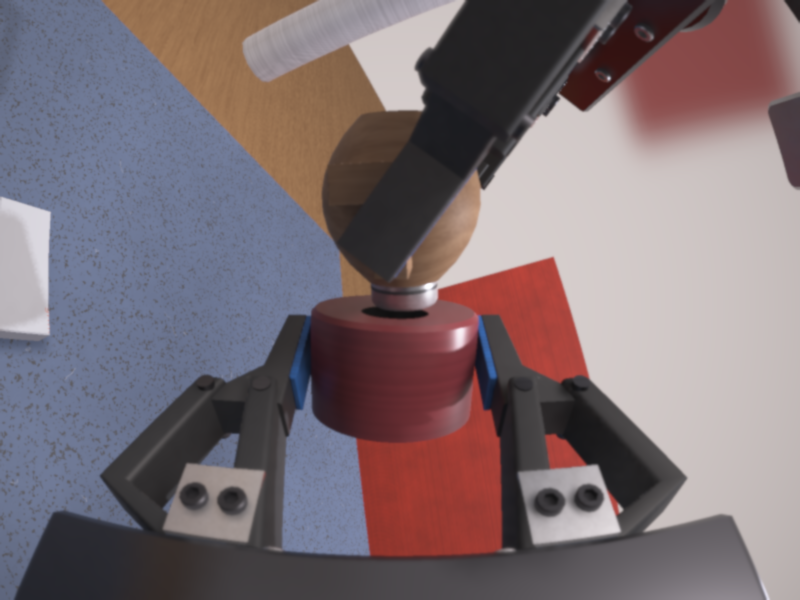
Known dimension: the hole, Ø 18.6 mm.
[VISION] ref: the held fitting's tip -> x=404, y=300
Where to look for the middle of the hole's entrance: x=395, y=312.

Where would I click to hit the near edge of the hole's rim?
x=394, y=319

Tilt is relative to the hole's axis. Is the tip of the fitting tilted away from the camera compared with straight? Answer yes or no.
yes

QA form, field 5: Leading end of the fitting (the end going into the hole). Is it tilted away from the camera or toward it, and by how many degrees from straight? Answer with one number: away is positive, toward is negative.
8°

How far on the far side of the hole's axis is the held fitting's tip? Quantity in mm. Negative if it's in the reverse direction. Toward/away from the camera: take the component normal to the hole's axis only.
1

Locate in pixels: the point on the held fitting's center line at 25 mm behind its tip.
x=401, y=209

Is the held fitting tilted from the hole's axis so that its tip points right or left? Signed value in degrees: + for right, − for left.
4

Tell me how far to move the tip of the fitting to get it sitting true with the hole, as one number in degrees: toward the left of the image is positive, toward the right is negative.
4°

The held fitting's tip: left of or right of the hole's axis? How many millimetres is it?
2 mm right

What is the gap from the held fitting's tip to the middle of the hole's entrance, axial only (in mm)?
3

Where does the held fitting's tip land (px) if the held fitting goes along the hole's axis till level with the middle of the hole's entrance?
x=404, y=311

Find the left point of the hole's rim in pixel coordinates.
x=361, y=310

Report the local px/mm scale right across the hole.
3.7

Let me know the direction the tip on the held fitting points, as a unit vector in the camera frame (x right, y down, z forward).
[0.03, 0.95, 0.32]
